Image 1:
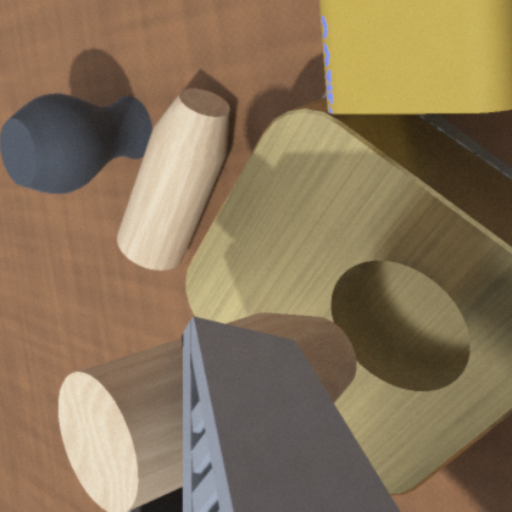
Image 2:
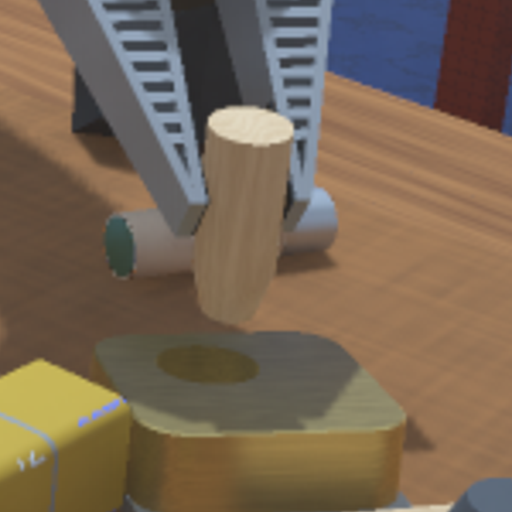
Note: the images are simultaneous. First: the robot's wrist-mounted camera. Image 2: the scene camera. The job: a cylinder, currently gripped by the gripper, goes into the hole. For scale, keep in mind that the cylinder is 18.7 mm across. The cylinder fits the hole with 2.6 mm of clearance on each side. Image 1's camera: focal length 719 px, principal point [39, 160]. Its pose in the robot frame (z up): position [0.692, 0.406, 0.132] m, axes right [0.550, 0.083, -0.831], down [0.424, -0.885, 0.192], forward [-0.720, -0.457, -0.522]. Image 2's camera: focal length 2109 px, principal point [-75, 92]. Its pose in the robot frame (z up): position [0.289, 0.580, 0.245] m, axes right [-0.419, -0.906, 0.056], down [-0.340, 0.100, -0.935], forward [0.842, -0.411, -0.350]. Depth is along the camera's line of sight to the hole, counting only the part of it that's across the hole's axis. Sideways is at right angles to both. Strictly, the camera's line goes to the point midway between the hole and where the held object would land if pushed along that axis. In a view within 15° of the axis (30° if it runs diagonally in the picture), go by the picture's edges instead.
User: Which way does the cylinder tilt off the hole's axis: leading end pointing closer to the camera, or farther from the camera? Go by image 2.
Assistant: Farther
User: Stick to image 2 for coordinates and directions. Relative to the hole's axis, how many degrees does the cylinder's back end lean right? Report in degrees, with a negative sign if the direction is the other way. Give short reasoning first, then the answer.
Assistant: Leading end at [228, 309]
30 mm back along its center line: [242, 192]
If it were straight, that would be at [238, 182]
The difference has a component of 5.2 px right
At about 4.57 px/mm, that's 5.2 / 4.57 = 1.1 mm
Its back end leans asin(1.1 / 30) = 2° that way, so its leading end points left
Answer: 2
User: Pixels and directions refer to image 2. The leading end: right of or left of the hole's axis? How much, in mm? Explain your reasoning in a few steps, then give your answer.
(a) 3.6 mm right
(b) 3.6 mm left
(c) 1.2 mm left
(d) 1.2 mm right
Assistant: Leading end at [228, 309], hole at [207, 364]
Gap along the axis ≈ 14.7 mm
Pushed straight in, it lands at [223, 370]
Its miss has a component of 16.1 px right
Scale that way ≈ 4.42 px/mm
Offset = 16.1 / 4.42 = 3.6 mm
Answer: a
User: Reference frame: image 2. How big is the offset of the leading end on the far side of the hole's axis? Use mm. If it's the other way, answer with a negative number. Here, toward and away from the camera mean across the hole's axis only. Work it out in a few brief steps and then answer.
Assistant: Image 2: leading end at [228, 309], hole at [207, 364]
Image 1: leading end at [324, 352], hole at [395, 325]
Let g be the gap along the axis, d the offset away from image 2's camera, and s the offset to the right in image 2
s ≈ 3.6 mm
In image 2 it looks 12.7 mm out along the axis: 0.93 g + 0.36 d = 12.7
In image 1 it looks -3.6 mm across the axis (down is positive): 0.98 d - 0.22 s = -3.6
Solving: g = 14.8 mm, d = -2.9 mm
Answer: -2.9
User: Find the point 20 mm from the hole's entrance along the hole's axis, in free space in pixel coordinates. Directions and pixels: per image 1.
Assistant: [333, 376]
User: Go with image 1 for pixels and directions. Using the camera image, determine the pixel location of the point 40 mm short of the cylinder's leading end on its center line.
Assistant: [132, 427]
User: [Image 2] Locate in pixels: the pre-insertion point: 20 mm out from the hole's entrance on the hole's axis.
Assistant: [213, 282]
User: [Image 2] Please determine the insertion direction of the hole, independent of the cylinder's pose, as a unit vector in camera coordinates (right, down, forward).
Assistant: [-0.04, 0.97, 0.25]
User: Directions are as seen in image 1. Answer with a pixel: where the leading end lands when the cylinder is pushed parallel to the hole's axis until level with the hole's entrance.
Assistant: [369, 318]
